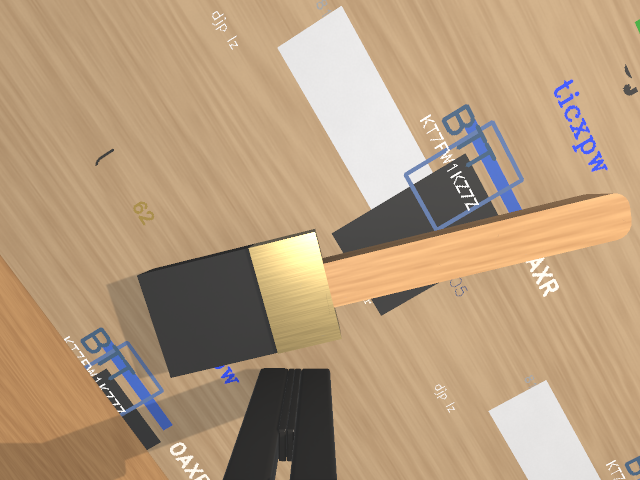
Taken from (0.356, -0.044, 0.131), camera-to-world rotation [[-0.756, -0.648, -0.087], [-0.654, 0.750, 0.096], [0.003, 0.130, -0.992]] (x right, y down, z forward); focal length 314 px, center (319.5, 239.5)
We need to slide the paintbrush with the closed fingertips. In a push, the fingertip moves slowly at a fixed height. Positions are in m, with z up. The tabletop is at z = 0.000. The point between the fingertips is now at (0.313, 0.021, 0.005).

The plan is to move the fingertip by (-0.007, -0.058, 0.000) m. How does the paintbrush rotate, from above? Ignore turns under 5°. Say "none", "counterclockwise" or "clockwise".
none

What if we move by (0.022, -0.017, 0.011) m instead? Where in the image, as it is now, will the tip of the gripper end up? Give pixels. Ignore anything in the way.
(278, 329)

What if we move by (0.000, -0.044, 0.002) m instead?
(364, 306)
